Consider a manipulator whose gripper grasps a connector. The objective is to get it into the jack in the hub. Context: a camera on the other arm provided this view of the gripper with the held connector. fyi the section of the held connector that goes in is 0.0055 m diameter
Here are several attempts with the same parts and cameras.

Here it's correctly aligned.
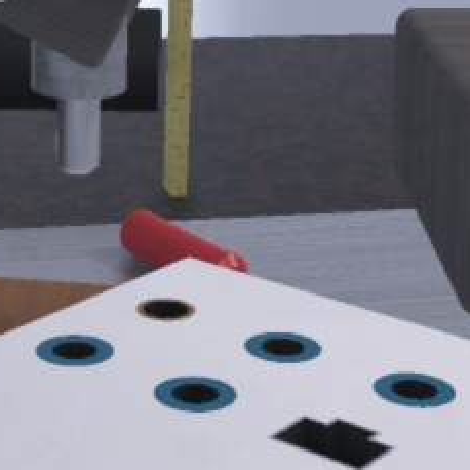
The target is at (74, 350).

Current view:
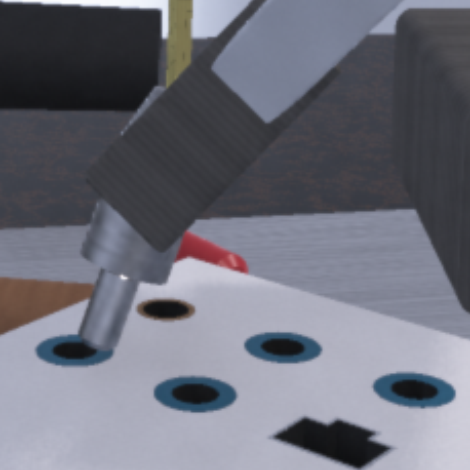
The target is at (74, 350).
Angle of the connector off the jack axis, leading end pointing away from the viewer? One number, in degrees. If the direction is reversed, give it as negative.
-8
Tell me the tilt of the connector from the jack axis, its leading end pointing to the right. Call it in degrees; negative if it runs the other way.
-18

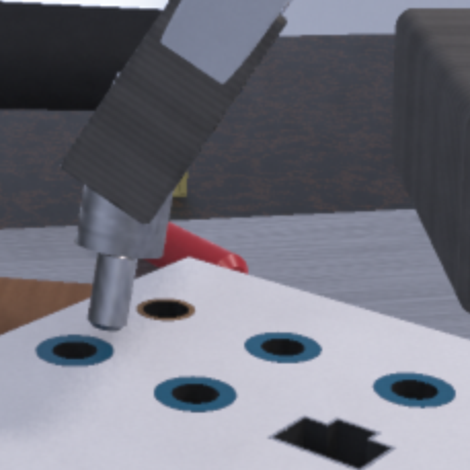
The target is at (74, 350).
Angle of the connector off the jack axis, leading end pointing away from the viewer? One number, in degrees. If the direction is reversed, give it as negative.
-10
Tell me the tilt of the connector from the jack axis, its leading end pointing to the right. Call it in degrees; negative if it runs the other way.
-8

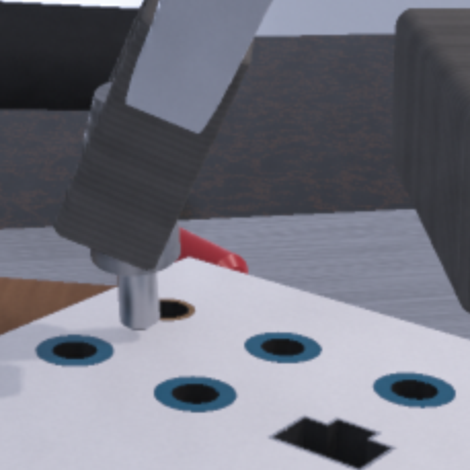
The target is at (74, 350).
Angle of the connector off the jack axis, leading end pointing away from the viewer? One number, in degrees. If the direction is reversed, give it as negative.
10
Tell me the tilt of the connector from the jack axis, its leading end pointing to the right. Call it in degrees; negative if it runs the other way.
5

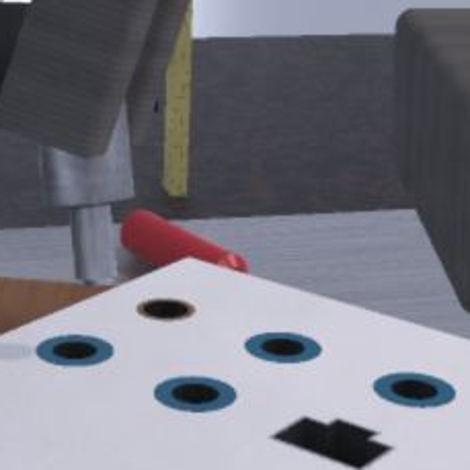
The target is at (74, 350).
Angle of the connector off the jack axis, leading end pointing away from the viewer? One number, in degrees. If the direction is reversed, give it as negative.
-14
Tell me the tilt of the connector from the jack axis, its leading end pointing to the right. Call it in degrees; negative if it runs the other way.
6

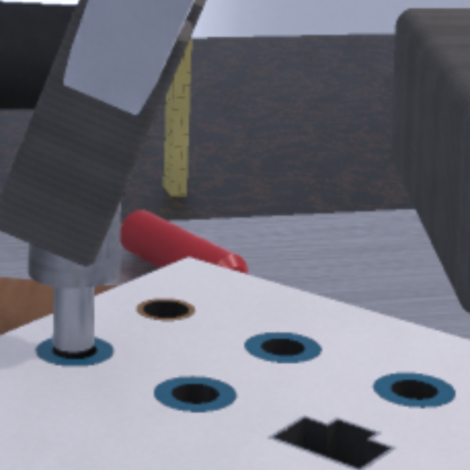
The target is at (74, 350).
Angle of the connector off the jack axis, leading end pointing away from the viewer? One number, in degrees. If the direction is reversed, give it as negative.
0
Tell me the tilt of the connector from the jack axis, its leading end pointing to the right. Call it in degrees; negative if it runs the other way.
0

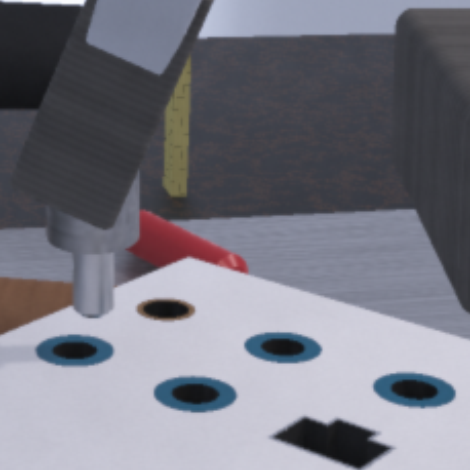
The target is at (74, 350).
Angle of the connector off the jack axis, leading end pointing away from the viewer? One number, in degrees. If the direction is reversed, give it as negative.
5
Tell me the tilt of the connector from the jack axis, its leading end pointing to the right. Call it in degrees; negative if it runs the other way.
1

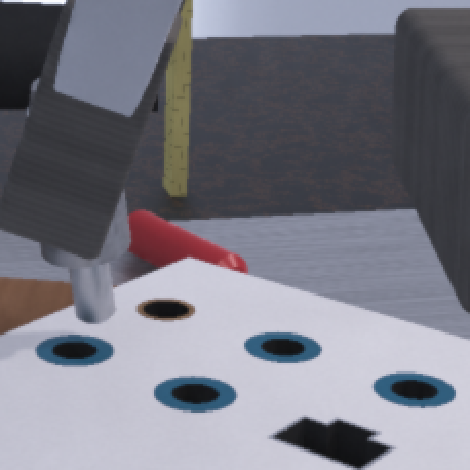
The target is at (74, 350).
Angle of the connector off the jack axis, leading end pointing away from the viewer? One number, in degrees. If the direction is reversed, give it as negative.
9
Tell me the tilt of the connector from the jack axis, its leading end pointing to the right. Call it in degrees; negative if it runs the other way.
8
